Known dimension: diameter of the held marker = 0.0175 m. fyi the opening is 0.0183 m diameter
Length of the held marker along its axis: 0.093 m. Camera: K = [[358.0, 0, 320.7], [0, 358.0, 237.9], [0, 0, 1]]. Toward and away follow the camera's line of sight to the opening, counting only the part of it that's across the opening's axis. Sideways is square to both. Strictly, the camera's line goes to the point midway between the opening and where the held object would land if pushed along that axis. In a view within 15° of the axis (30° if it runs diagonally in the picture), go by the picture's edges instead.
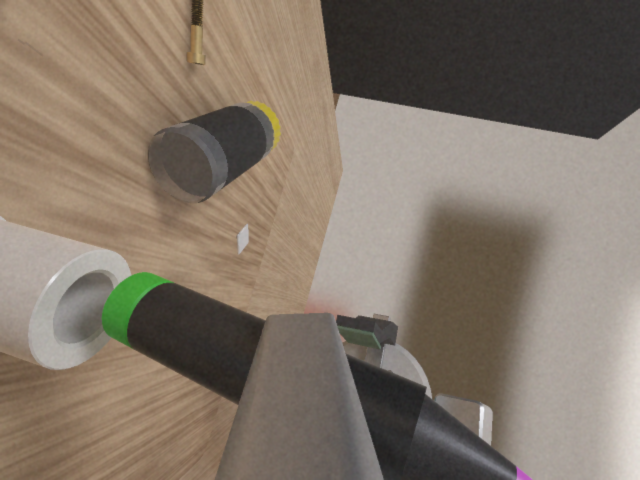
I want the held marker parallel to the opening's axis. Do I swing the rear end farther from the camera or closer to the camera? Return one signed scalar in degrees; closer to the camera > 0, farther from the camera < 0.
-11
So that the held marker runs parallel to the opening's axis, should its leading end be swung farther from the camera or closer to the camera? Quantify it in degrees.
Closer, 11 degrees
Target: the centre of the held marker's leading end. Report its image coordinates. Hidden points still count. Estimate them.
(132, 304)
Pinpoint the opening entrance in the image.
(89, 308)
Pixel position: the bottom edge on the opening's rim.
(71, 344)
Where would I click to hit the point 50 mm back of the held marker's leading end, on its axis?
(308, 386)
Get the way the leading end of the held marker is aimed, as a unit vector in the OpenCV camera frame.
[-0.89, -0.26, 0.36]
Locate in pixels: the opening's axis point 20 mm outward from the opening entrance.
(160, 330)
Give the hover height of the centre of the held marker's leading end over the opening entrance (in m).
0.0103 m
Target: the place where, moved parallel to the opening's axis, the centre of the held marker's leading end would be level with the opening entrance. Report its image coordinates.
(97, 293)
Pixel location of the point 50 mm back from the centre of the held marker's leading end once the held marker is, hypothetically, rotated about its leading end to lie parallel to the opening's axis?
(323, 362)
